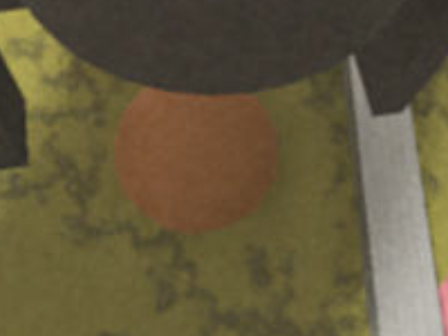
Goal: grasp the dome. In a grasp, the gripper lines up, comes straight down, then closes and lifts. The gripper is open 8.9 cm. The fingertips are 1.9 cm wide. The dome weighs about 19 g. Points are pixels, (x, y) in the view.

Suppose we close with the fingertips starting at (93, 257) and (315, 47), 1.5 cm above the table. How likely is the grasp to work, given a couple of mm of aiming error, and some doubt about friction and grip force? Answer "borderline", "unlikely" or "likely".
unlikely
